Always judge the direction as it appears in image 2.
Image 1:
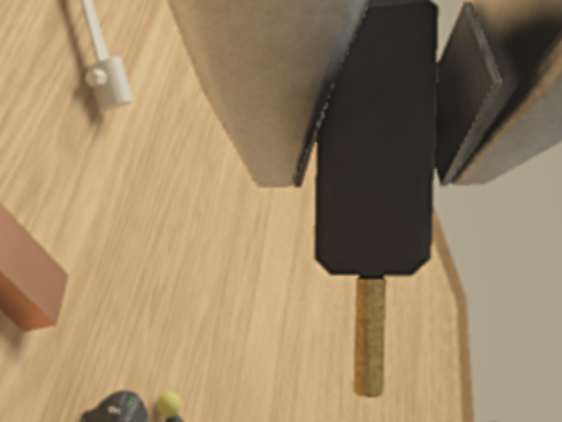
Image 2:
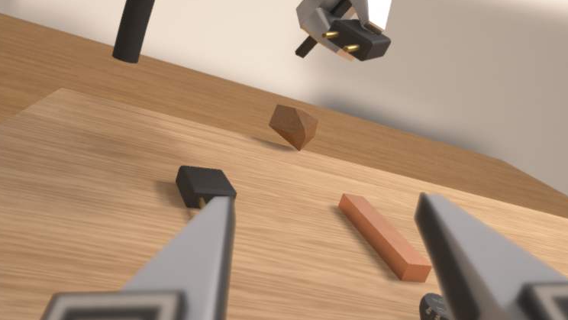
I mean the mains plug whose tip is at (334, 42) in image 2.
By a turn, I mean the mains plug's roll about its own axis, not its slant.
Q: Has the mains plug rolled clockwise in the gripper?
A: no
